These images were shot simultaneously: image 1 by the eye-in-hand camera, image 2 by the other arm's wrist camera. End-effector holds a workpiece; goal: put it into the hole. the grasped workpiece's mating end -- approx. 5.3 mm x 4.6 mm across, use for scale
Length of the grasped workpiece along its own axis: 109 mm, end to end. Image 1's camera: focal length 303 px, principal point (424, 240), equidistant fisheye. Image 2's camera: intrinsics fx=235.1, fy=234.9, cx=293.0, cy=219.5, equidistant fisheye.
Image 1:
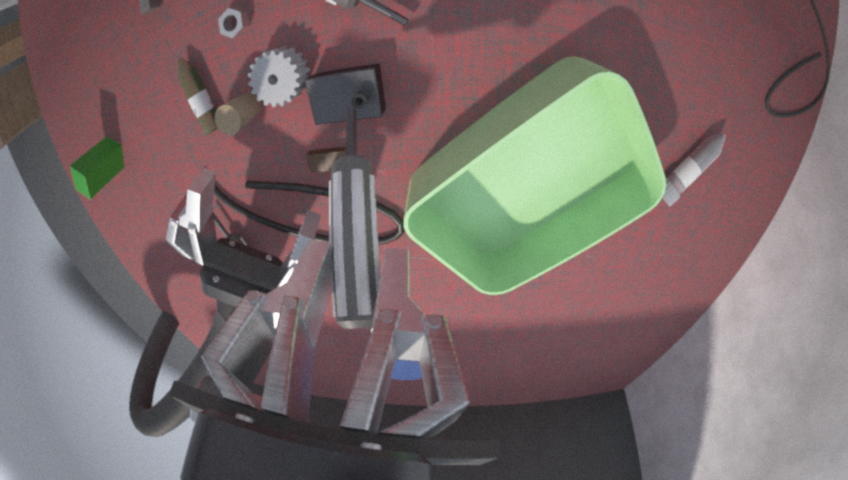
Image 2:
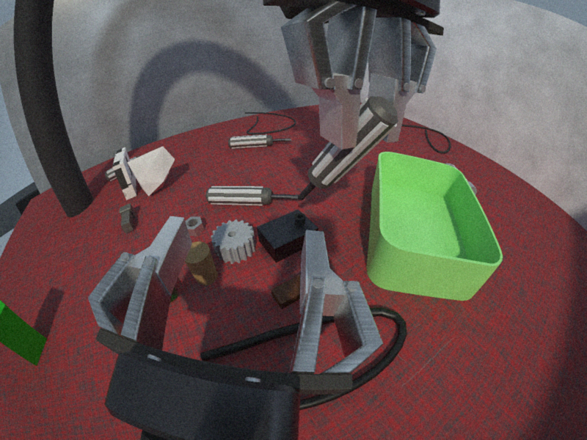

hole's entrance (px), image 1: (358, 101)
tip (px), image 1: (351, 110)
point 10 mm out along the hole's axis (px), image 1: (354, 106)
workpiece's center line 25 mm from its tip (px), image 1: (351, 149)
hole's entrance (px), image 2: (299, 216)
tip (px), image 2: (300, 198)
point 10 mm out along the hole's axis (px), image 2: (299, 207)
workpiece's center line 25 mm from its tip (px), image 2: (313, 183)
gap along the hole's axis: 18.9 mm
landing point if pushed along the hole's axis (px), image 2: (300, 215)
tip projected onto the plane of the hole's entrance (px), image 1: (359, 100)
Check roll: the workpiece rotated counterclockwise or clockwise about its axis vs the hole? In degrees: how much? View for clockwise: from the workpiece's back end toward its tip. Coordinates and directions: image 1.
Can't tell exactly from this view: probably between 15° clockwise and 13° counterclockwise. A closer look or another angle would help.
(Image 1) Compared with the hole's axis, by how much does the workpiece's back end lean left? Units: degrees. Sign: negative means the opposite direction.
-8
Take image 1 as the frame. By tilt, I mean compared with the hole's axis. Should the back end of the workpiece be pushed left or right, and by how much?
Left, 8°
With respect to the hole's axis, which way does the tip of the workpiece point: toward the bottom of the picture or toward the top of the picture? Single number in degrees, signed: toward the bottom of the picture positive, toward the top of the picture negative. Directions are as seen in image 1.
-33
